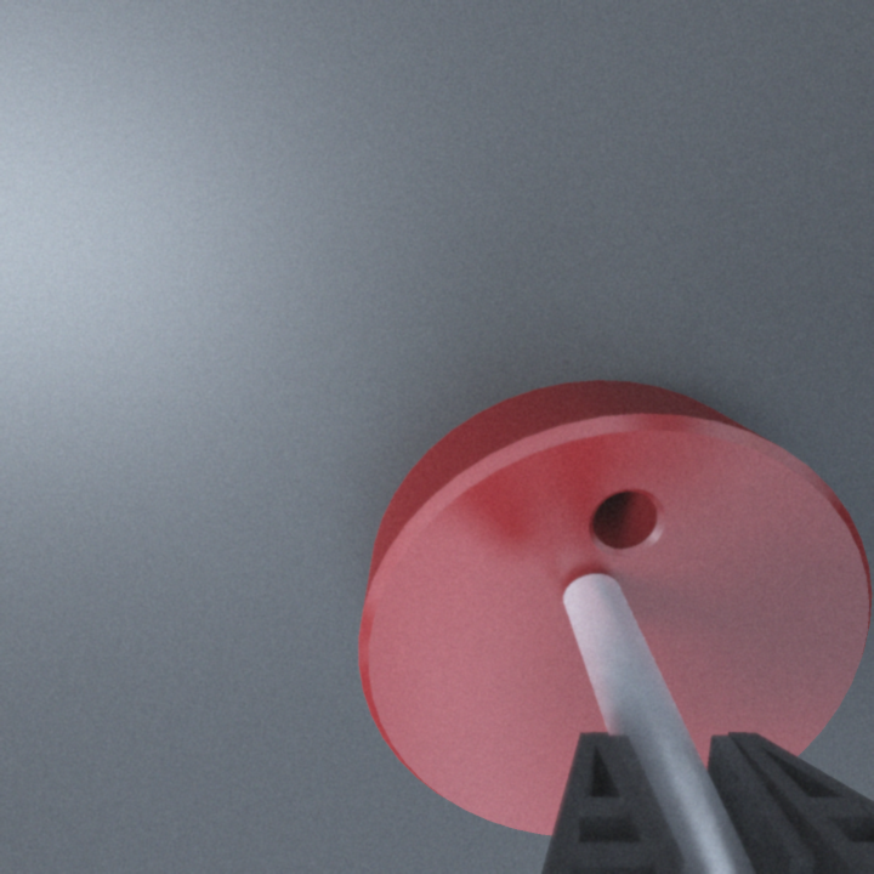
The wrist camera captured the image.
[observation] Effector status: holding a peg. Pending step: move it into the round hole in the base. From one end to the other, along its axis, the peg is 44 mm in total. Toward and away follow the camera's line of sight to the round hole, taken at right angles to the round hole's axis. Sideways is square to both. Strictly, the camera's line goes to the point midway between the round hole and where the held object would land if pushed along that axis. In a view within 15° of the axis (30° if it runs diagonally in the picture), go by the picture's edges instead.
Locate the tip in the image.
(591, 595)

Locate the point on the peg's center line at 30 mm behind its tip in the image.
(672, 795)

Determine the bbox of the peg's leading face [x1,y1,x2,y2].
[563, 574, 619, 615]

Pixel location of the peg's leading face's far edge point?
(602, 612)

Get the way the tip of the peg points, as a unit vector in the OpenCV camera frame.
[-0.05, -0.48, 0.87]

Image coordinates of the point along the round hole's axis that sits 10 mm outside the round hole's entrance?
(653, 559)

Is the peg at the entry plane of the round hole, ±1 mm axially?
yes

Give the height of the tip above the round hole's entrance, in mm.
0.9 mm

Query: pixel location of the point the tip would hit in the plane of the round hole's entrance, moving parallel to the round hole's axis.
(590, 592)

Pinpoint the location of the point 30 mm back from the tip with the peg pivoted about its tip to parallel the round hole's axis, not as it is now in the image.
(673, 766)

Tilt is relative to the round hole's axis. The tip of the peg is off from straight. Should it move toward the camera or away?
away

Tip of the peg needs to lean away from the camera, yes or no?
Yes

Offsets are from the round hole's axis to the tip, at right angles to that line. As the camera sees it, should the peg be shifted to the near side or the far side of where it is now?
the near side

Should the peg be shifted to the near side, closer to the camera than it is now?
Yes
